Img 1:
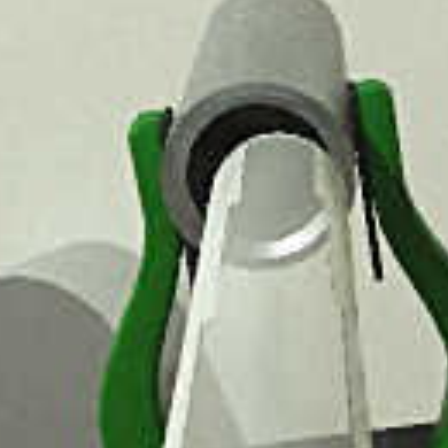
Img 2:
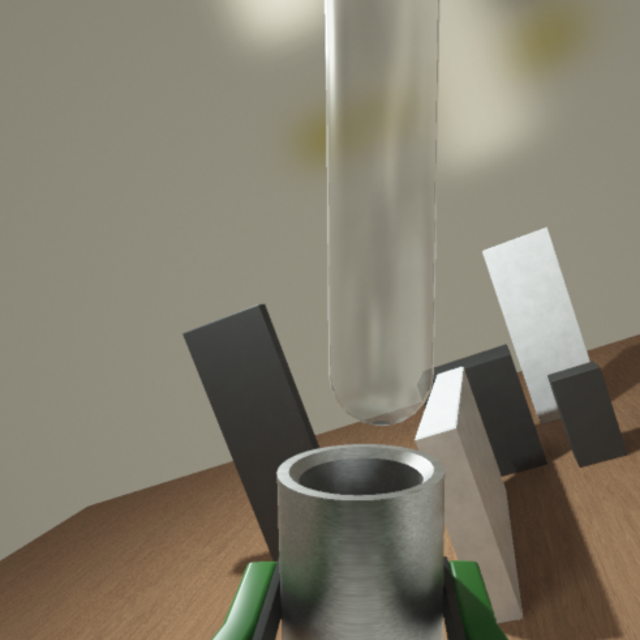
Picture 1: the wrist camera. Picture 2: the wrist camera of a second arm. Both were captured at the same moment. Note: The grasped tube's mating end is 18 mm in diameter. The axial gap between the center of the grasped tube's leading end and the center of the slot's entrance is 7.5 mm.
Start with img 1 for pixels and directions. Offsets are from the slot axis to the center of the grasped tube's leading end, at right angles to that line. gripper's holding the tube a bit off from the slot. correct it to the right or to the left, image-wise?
to the left

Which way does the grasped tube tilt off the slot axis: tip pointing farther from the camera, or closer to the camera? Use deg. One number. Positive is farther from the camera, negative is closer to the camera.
0

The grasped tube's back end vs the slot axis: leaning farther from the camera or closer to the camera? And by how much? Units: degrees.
0°

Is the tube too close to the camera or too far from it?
Too close

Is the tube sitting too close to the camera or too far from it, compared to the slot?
Too close

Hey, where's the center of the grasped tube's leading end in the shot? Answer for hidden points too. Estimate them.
(279, 180)

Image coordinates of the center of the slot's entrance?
(258, 177)

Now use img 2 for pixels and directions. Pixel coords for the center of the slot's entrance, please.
(361, 467)

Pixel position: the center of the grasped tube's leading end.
(380, 423)

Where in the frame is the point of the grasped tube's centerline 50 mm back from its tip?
(382, 121)

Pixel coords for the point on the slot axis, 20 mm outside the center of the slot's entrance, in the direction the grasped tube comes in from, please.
(360, 352)

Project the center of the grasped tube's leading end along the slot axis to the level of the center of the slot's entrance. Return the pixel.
(381, 464)

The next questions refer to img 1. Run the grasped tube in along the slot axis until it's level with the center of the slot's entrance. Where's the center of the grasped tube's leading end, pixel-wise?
(280, 163)
